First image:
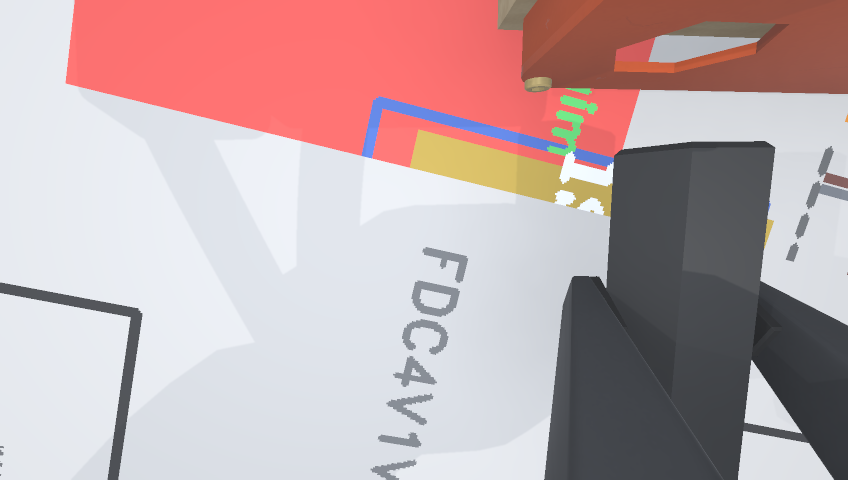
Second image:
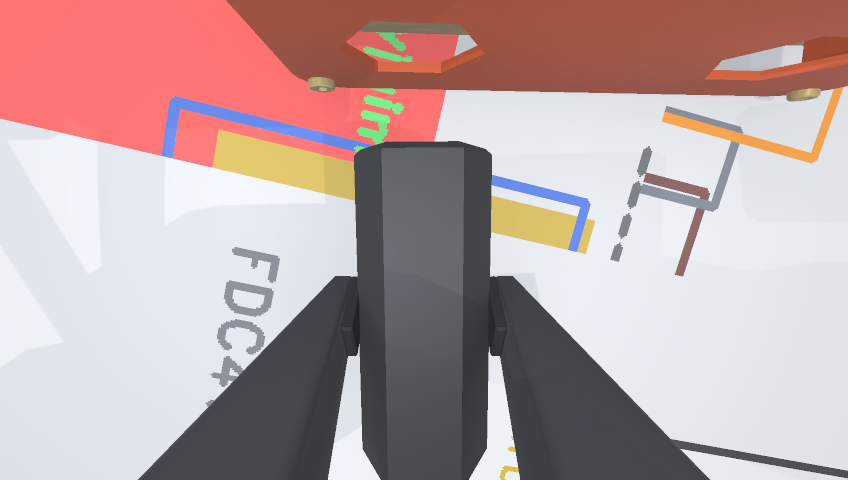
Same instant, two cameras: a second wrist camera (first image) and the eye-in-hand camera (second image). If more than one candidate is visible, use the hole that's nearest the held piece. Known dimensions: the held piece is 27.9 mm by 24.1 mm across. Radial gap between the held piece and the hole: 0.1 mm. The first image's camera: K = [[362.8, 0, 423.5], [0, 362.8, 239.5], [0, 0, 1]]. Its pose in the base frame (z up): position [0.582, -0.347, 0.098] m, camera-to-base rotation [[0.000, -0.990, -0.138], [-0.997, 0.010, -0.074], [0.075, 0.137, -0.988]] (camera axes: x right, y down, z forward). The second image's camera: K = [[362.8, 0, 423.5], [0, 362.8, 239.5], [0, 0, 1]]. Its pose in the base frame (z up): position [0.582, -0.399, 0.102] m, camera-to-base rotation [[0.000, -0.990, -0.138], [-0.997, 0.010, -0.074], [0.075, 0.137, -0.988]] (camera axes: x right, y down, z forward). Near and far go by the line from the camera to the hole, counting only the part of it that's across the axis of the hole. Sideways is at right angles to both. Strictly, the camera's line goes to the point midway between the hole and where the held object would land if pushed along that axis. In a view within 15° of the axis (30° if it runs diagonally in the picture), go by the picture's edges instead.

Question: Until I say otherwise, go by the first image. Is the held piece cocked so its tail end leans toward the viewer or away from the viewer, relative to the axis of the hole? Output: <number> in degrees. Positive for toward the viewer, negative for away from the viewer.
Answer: 0
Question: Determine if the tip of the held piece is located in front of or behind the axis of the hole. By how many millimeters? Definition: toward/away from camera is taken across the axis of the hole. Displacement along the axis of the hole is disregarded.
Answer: 2.2 mm behind
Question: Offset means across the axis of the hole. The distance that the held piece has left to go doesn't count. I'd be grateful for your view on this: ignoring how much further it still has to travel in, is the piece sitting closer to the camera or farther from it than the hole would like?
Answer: farther
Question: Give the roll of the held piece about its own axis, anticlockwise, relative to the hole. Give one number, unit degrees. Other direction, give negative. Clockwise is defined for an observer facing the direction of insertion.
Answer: 4
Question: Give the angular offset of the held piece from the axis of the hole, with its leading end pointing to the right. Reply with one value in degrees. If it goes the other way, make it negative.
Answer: -1
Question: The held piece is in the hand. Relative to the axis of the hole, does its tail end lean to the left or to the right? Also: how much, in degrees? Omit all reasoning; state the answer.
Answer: 1° right
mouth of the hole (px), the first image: (687, 51)
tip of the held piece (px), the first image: (683, 149)
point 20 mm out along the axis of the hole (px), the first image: (677, 158)
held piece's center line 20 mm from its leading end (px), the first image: (675, 247)
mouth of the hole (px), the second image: (412, 51)
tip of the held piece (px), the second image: (422, 149)
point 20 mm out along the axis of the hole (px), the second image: (412, 158)
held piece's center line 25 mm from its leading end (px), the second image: (423, 271)
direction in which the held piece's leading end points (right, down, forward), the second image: [-0.01, -0.99, -0.13]
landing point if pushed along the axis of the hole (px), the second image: (422, 54)
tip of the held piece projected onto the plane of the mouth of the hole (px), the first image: (692, 54)
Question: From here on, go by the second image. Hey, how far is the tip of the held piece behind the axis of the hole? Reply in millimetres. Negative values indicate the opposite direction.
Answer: 1.3
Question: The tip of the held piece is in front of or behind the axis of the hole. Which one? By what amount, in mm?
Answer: 1.3 mm behind
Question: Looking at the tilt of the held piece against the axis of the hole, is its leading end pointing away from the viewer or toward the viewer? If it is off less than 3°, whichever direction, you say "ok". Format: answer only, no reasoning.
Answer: ok
